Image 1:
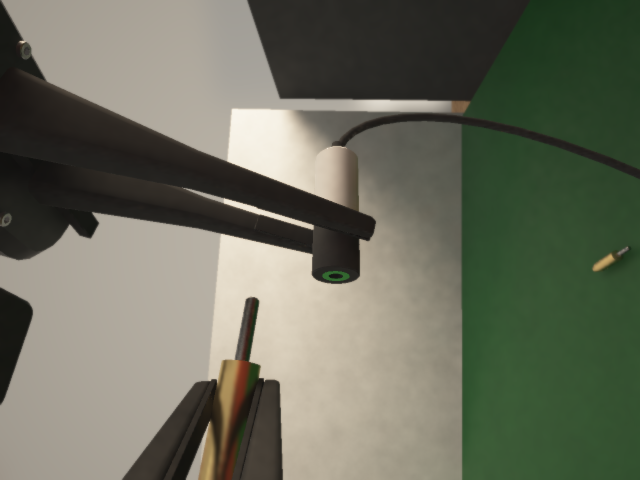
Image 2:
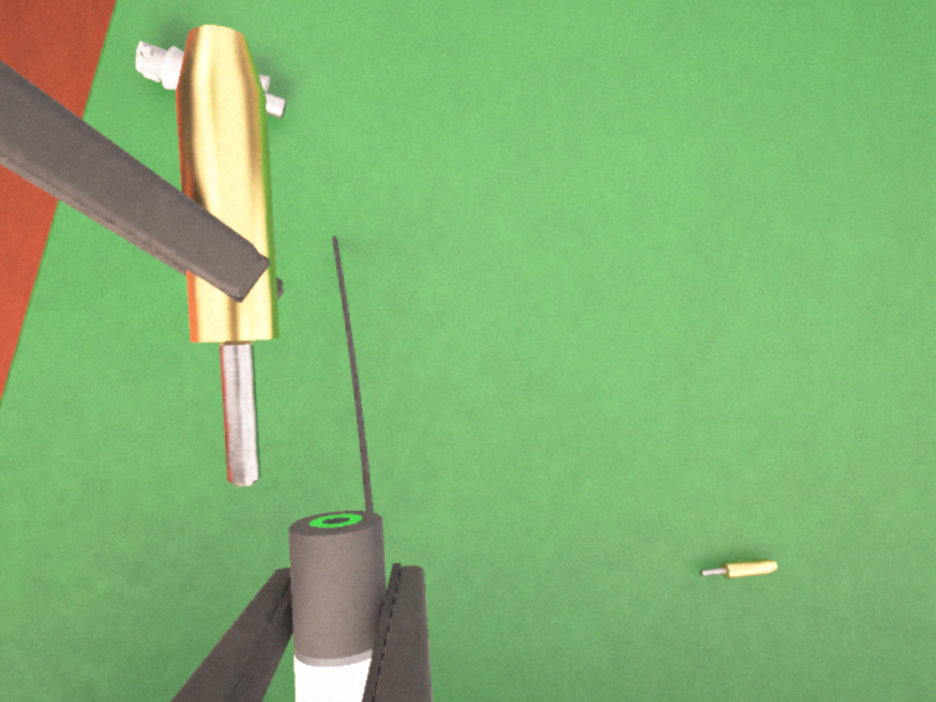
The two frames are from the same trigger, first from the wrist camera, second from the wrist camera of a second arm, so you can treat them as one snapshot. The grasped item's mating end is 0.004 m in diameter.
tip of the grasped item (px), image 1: (253, 298)
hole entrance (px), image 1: (335, 276)
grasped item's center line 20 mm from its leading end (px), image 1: (239, 371)
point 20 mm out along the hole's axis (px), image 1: (335, 340)
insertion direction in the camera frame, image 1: [0.03, -0.90, 0.44]
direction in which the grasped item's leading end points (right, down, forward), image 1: [0.10, -0.89, 0.44]
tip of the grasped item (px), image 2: (244, 483)
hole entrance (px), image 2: (336, 520)
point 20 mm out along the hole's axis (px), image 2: (330, 399)
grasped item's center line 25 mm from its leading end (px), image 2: (232, 283)
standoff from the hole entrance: 11 mm
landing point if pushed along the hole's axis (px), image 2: (248, 572)
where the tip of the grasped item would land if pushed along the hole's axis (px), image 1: (256, 262)

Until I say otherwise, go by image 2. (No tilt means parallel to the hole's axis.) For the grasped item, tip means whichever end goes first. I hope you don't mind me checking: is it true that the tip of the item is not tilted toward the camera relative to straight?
Yes

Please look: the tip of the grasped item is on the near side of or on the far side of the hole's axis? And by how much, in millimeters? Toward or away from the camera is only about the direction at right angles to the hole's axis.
near side, 22 mm

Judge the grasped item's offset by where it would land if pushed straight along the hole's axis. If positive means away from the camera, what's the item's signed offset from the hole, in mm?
-22 mm

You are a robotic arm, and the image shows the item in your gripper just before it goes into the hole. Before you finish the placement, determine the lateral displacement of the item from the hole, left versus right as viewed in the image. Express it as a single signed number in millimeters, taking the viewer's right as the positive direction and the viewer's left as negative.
-12 mm

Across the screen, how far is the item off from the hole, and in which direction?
12 mm to the left

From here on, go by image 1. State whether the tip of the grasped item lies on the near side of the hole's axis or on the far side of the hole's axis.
near side

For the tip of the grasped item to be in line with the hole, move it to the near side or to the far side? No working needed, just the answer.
far side
